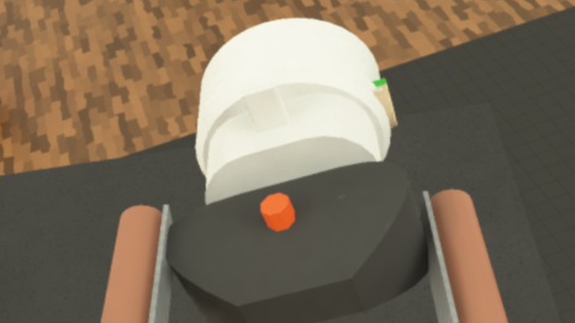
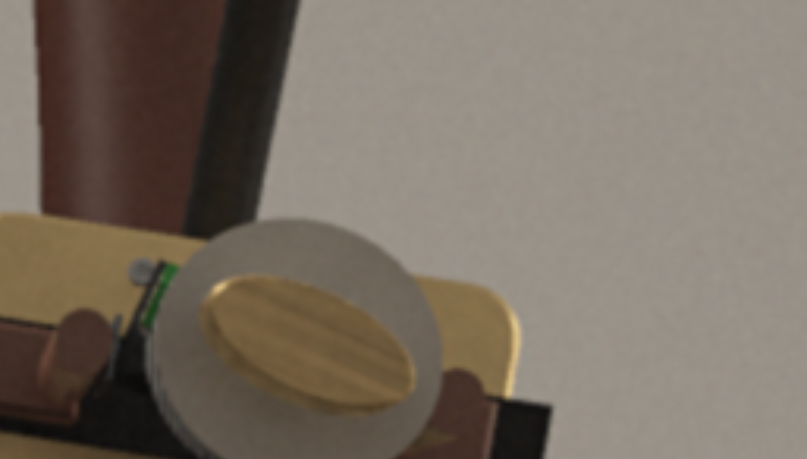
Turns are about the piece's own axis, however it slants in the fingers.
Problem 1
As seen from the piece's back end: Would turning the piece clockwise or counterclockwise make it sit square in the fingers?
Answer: clockwise
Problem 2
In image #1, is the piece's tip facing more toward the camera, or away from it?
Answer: away
